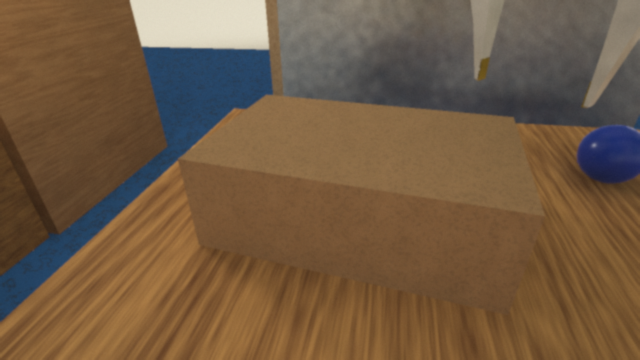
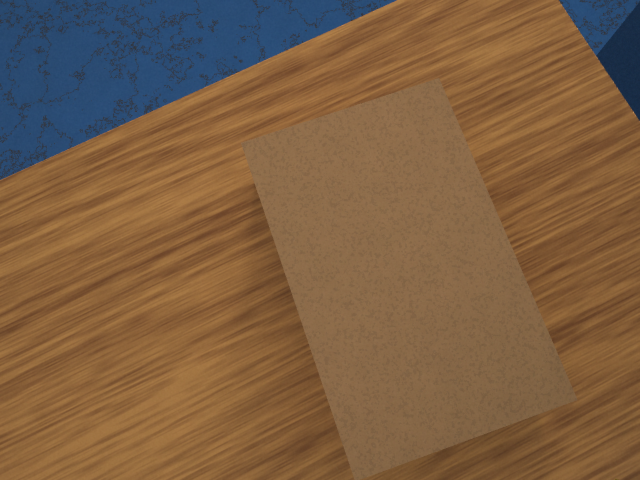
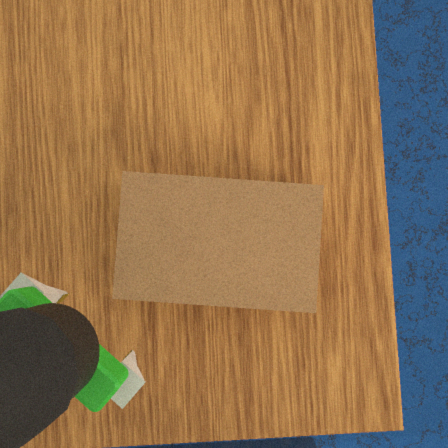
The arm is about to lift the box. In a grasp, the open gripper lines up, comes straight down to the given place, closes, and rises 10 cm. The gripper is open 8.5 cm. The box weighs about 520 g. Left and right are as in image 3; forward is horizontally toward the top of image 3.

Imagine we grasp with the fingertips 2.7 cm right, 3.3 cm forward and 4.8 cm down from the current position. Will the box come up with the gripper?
No
